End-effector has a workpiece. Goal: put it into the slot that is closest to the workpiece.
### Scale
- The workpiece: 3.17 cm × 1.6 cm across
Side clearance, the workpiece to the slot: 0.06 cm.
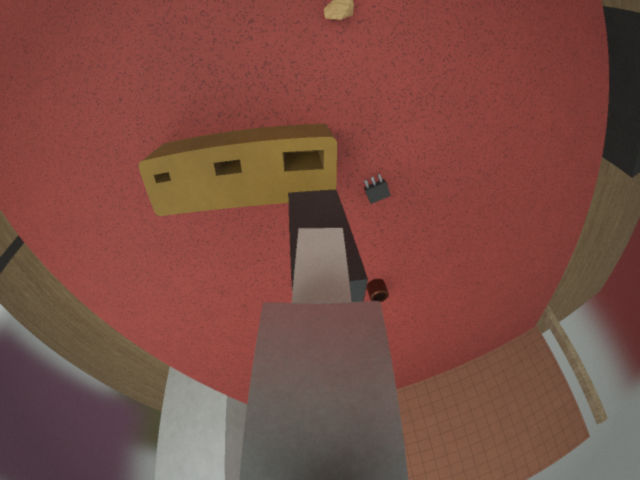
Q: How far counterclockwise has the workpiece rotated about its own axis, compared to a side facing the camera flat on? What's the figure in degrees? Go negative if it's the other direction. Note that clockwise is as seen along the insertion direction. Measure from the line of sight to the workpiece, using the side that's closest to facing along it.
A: -7.4
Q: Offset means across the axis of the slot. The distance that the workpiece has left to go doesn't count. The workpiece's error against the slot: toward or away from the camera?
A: Away
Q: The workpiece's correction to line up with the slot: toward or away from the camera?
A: Toward
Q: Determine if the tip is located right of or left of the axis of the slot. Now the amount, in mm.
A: 2.0 mm right
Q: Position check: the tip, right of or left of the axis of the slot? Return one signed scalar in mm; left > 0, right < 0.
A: -2.0
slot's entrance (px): (303, 160)
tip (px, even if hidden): (312, 200)
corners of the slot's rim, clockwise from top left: (282, 152), (323, 149), (324, 169), (284, 171)
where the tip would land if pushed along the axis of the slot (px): (308, 172)
